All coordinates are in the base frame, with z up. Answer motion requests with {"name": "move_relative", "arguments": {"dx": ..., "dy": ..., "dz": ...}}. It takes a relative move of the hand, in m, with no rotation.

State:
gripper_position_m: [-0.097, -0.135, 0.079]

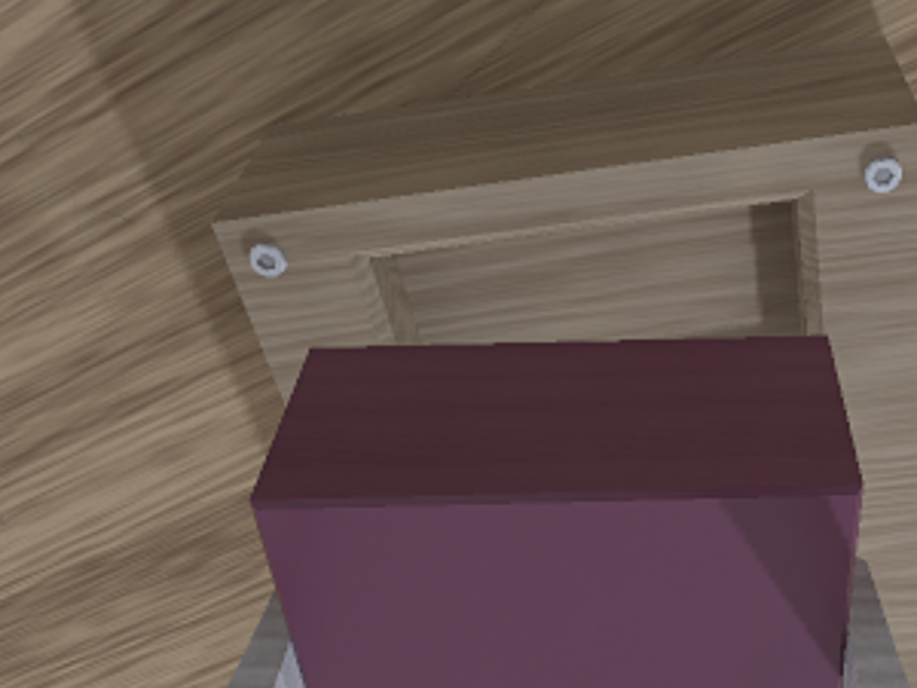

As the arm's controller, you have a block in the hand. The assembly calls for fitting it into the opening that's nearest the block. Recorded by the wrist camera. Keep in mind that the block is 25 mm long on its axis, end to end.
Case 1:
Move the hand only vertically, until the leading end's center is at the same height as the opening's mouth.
{"name": "move_relative", "arguments": {"dx": 0.000, "dy": 0.000, "dz": -0.035}}
